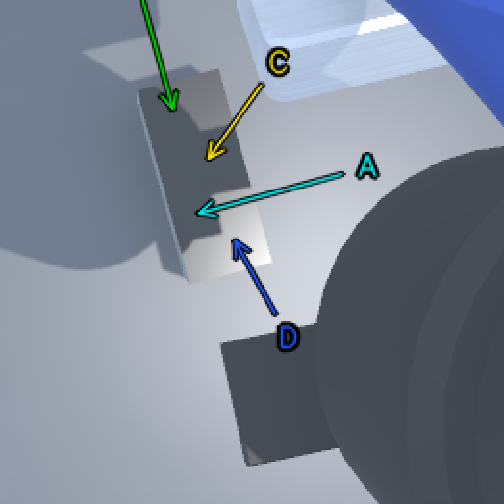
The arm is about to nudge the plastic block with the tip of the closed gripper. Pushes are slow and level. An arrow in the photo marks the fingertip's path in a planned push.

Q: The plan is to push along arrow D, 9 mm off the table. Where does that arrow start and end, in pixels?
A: From (275, 314) to (235, 241)

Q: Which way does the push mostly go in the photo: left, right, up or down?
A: up

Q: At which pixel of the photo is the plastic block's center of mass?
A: (200, 177)

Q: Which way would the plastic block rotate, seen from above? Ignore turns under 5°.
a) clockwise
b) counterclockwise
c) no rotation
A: c
